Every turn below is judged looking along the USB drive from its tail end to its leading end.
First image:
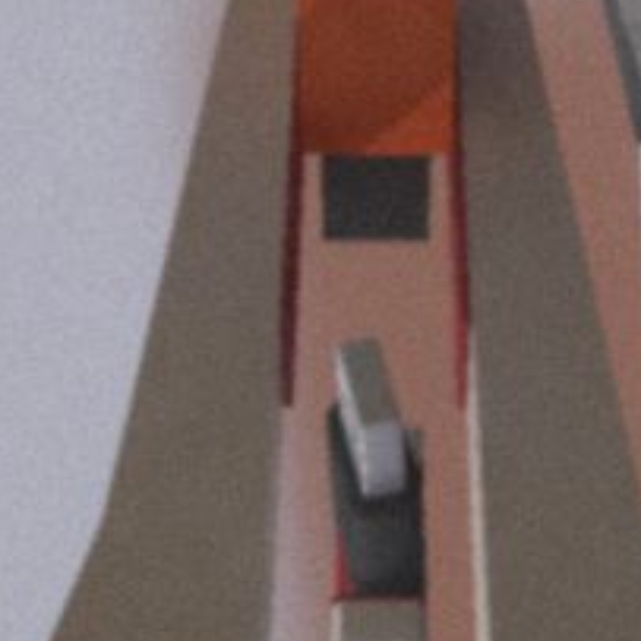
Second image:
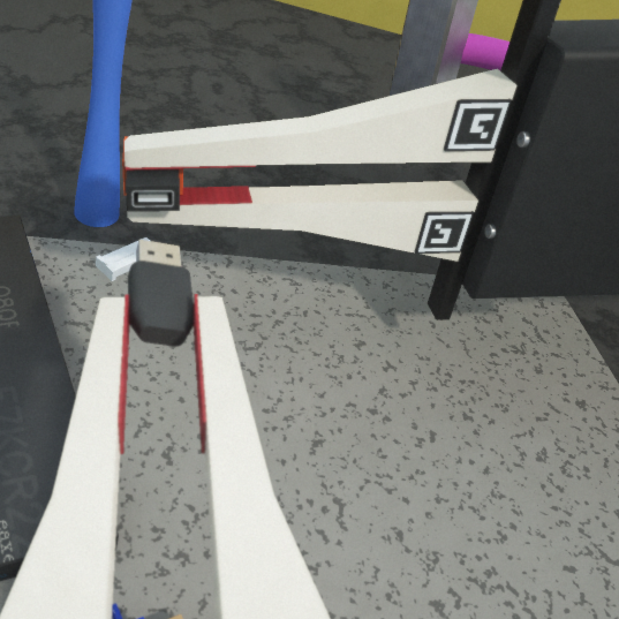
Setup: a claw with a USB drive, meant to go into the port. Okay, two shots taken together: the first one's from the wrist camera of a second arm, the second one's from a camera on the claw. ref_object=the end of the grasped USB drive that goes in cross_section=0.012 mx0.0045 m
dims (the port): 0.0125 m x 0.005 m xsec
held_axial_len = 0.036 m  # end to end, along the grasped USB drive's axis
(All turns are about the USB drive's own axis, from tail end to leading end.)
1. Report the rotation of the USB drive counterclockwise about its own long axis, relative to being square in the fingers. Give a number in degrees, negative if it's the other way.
-13.6
